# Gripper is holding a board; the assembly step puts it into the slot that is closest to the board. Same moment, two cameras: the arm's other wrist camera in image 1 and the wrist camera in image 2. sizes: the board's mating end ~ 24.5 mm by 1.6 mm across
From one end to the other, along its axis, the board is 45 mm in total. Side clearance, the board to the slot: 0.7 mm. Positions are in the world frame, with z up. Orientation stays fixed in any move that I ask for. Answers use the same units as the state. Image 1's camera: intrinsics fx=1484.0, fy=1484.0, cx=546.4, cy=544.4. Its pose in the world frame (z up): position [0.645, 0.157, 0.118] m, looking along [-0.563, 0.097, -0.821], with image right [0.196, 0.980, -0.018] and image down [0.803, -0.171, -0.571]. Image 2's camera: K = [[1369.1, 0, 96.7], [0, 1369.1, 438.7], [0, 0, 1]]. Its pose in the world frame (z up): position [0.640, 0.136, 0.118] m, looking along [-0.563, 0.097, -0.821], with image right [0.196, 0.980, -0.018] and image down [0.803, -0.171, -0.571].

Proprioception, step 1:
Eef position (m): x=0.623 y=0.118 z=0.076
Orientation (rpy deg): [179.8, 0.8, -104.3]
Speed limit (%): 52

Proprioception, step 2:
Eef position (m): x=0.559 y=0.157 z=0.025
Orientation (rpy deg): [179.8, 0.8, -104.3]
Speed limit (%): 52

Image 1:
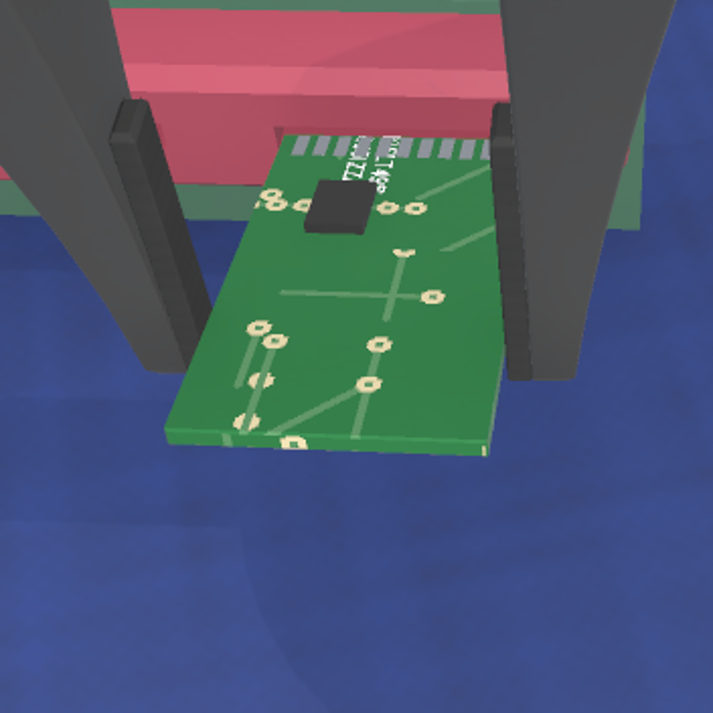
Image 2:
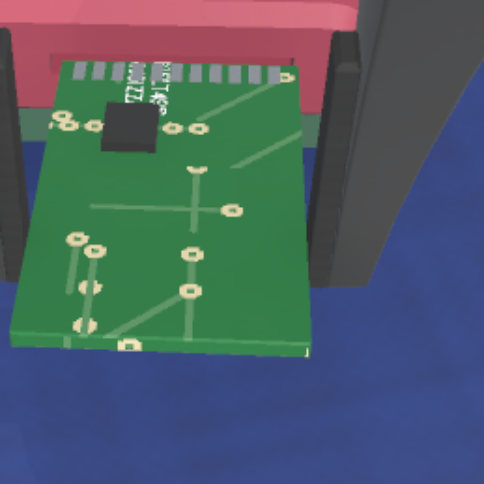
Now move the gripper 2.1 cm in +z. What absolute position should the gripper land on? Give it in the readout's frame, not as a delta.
x=0.559 y=0.157 z=0.046
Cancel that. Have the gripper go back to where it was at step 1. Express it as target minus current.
x=0.064 y=-0.039 z=0.051
